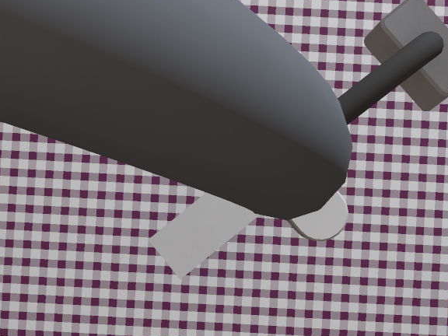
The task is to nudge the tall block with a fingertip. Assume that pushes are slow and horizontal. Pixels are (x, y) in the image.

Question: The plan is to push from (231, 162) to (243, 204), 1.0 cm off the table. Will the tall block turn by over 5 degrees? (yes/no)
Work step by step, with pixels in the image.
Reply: In the image, it goes mostly down.
The center of mass is at (205, 226).
The push's line passes right of the center of mass.
Pushing down, right of the center of mass, turns it clockwise.
Answer: yes
